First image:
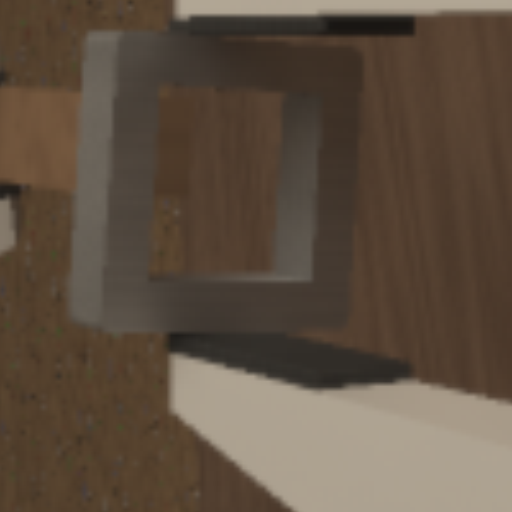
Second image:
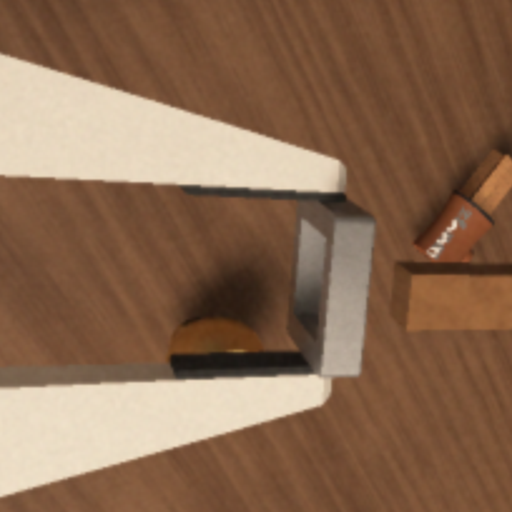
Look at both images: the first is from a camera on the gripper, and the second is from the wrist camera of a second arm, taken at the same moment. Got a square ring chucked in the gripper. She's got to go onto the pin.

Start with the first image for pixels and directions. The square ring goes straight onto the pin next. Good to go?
Not yet. Shift the square ring 2.2 mm toward the top of the picture. Then guide it straight on.

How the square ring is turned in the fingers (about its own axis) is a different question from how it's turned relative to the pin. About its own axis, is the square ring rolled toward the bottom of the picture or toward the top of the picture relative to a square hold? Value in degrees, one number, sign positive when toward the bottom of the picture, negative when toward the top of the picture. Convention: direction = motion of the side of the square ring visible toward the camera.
-3.1
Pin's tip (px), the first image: (148, 146)
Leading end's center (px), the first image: (200, 180)
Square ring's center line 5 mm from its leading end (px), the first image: (236, 185)
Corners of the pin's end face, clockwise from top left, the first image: (106, 92), (194, 98), (188, 198), (100, 195)
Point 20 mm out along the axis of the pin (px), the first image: (292, 160)
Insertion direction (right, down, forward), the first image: [-0.52, -0.01, 0.85]
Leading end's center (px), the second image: (347, 278)
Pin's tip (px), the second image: (400, 295)
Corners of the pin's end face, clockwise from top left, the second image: (394, 261), (412, 274), (406, 330), (389, 314)
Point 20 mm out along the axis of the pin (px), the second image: (251, 294)
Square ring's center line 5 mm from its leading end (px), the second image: (310, 278)
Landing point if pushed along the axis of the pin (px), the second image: (401, 279)
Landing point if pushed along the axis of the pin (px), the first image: (149, 174)

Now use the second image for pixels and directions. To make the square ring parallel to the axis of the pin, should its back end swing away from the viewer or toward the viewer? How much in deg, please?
0.1° away
